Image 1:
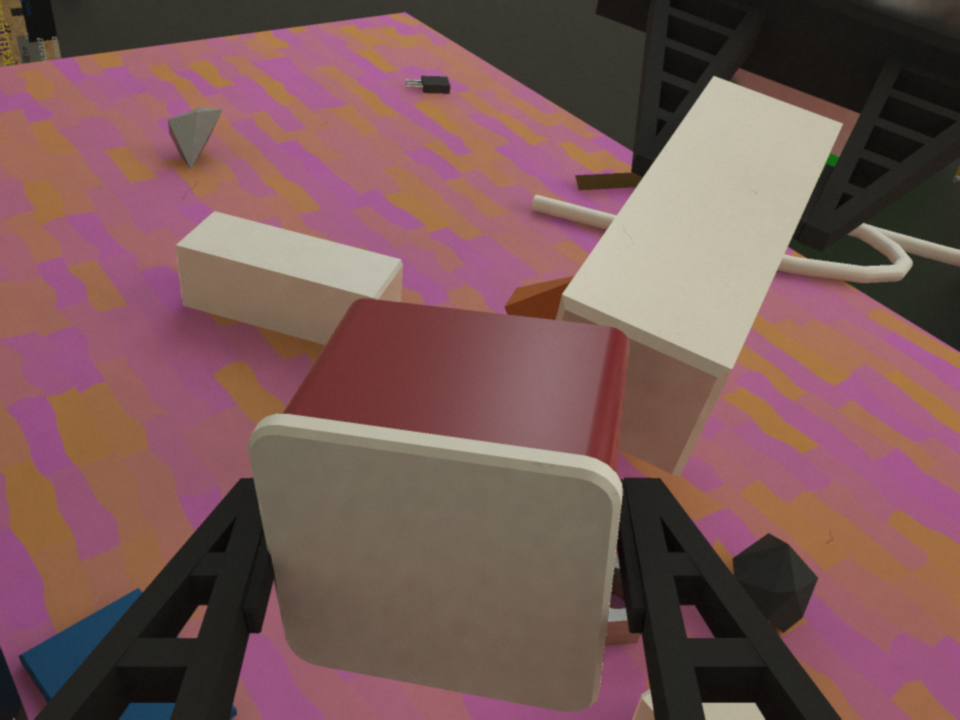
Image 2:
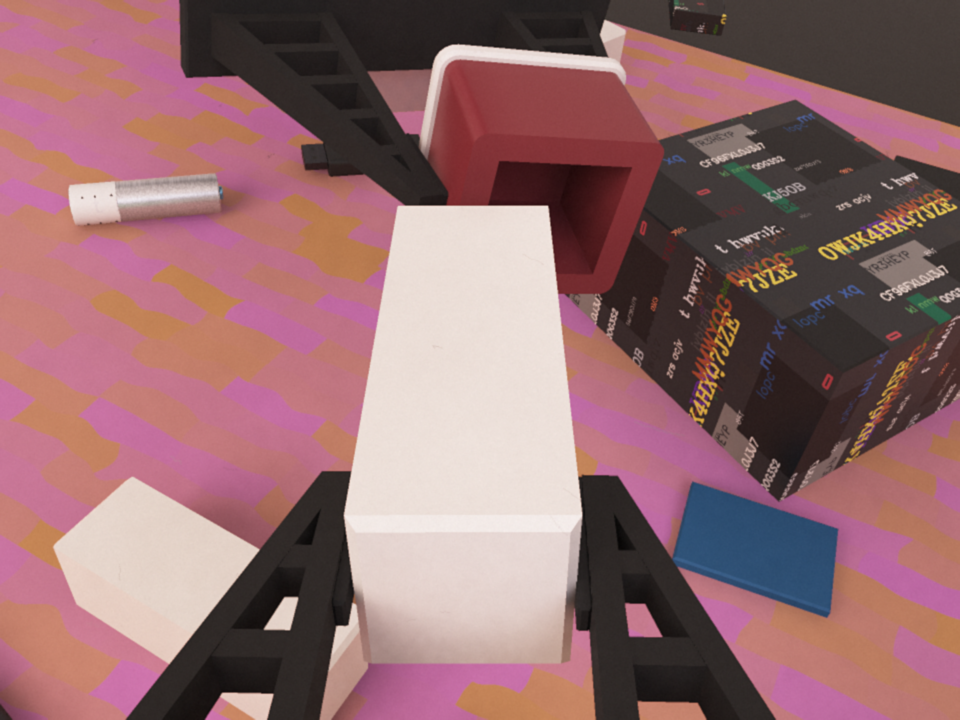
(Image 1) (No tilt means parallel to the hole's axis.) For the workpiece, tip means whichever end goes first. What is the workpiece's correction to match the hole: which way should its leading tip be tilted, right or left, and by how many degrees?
Right, 14 degrees
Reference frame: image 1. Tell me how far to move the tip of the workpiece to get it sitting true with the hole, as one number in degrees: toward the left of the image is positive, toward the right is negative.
-14°
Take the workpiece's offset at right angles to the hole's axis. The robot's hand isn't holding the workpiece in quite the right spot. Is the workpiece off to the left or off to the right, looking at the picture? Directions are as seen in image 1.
It's off to the right.
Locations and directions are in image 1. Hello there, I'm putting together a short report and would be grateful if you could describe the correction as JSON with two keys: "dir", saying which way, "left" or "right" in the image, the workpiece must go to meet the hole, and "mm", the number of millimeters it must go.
{"dir": "left", "mm": 16.7}
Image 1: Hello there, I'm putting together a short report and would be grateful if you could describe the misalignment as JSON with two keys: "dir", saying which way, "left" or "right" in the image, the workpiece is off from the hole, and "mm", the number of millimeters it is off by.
{"dir": "right", "mm": 16.7}
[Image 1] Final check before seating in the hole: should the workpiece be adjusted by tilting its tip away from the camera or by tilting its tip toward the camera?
It should be adjusted by tilting its tip 10° toward the camera.
